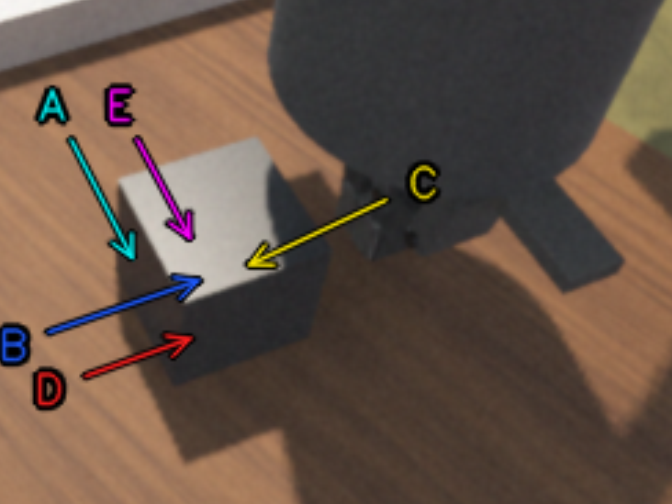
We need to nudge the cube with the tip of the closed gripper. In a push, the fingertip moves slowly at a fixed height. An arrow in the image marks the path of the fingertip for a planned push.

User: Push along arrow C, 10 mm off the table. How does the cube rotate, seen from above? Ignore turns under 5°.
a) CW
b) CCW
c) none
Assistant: c
